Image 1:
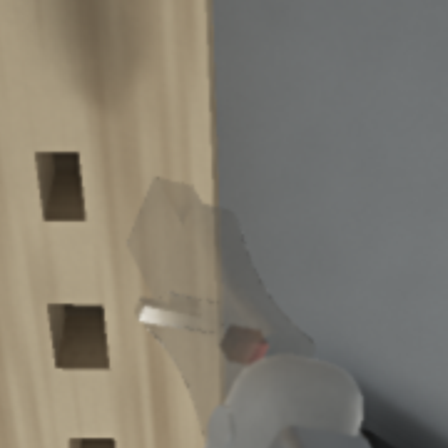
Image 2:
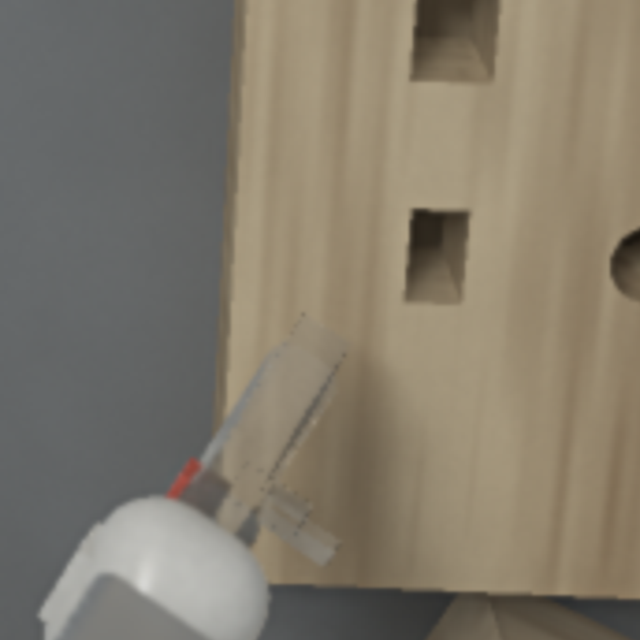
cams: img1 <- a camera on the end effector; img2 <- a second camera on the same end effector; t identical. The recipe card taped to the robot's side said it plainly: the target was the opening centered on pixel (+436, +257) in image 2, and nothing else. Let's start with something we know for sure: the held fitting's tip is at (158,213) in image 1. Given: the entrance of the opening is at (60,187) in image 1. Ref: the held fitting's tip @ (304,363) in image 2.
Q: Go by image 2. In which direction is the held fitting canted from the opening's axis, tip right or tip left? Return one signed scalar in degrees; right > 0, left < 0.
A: 19

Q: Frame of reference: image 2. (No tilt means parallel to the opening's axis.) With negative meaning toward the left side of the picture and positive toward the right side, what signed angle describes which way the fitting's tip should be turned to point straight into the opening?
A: -19°

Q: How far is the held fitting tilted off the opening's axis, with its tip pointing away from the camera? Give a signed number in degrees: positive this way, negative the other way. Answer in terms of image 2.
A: 7

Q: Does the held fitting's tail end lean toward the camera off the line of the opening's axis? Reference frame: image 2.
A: Yes

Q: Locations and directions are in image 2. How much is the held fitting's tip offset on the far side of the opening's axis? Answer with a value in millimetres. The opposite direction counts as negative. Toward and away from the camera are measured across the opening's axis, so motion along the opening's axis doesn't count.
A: 0.2

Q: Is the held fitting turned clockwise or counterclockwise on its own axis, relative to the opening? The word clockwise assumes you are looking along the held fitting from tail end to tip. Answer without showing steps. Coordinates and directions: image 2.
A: Clockwise

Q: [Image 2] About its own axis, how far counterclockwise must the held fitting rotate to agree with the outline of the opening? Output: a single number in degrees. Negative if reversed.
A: 26

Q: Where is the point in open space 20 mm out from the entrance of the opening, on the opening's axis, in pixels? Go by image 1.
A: (38,286)

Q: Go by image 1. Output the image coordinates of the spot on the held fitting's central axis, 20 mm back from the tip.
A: (215,319)

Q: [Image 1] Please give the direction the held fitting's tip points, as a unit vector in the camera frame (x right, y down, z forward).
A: [-0.34, -0.67, 0.66]

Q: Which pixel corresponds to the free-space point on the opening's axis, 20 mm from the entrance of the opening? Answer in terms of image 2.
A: (476,368)

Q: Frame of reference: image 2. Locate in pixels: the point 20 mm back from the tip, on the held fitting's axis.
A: (235,479)

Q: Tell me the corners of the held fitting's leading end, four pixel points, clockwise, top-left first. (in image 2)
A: (305,313), (350,342), (303,413), (259,384)

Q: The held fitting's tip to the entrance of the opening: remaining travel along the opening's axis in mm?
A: 12.4 mm

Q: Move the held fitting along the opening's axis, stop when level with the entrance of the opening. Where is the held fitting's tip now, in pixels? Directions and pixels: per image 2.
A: (290,295)

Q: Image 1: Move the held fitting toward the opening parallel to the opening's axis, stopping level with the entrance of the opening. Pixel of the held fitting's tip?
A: (165,155)
